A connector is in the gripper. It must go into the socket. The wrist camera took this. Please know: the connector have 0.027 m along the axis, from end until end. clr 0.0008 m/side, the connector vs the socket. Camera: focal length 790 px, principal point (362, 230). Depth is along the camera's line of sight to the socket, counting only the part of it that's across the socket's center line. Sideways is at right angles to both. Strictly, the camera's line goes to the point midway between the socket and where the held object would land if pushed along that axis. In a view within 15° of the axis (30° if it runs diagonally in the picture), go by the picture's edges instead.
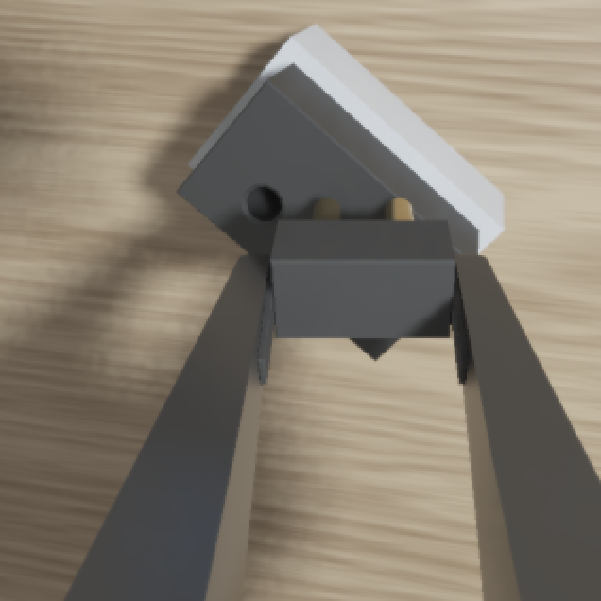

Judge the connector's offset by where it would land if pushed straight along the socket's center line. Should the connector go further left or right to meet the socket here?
left
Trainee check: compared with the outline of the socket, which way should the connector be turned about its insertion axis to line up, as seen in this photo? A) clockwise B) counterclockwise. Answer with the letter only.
A
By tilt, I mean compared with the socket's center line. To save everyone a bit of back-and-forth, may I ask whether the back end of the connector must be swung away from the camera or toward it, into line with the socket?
Toward
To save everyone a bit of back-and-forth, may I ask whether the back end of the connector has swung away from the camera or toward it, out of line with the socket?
Away
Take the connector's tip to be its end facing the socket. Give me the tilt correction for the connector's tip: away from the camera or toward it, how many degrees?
Away from the camera, 3°
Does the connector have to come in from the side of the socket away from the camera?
No
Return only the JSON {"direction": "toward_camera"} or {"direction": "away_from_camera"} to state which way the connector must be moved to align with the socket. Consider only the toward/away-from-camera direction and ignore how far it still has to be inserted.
{"direction": "away_from_camera"}
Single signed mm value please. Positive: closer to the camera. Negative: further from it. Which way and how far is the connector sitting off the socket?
11
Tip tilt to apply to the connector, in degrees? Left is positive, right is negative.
-12°
